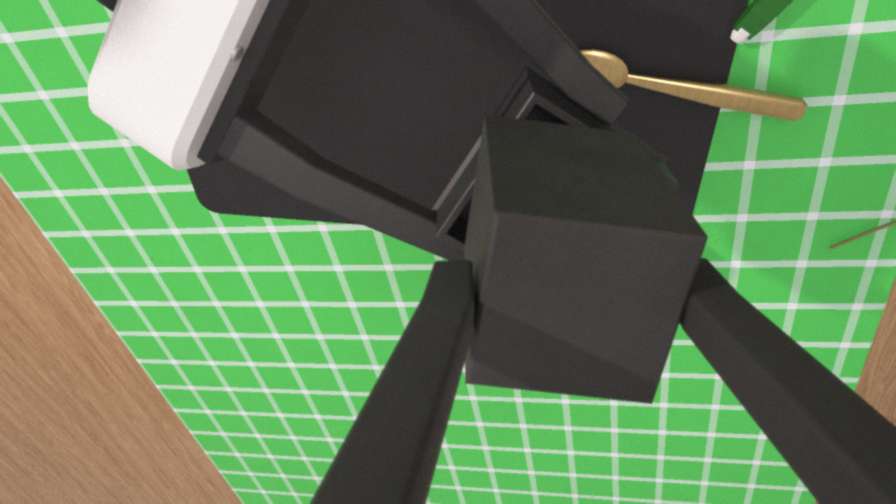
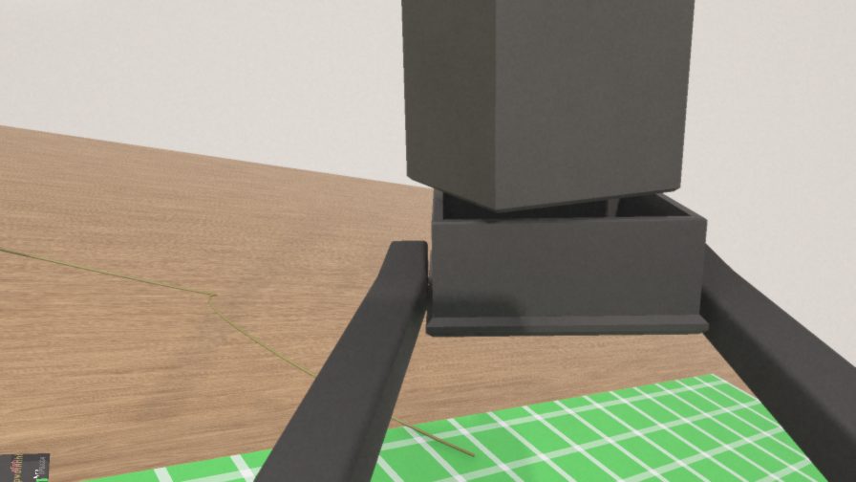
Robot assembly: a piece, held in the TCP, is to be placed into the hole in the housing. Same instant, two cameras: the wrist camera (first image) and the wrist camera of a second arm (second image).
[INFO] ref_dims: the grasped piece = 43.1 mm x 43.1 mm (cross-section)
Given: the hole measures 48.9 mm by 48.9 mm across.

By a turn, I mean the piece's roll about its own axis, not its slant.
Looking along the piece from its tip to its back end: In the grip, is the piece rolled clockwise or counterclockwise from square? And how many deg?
Counterclockwise, 8.2°

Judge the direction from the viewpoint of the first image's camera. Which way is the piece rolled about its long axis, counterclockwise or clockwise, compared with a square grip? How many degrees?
Clockwise, 8.2°
